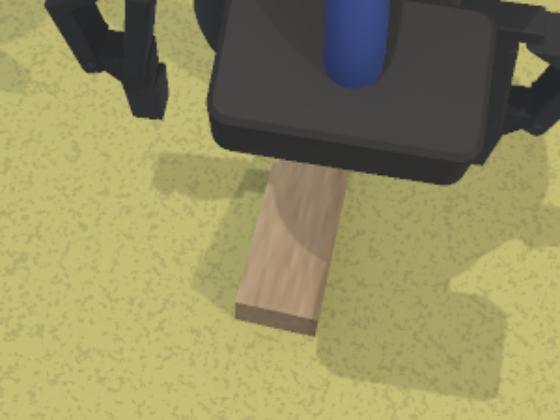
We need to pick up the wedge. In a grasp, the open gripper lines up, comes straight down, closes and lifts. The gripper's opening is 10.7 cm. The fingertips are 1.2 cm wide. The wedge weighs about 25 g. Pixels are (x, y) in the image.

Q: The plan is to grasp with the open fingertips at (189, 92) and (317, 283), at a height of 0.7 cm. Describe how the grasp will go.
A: A finger hits the wedge on the way in.
